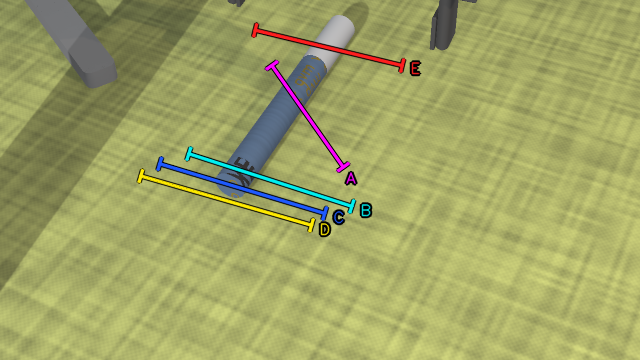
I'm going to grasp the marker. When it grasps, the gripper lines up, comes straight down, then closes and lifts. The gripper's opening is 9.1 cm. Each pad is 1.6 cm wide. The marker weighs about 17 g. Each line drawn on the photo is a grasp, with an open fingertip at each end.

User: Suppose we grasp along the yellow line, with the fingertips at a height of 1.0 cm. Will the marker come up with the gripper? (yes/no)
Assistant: no
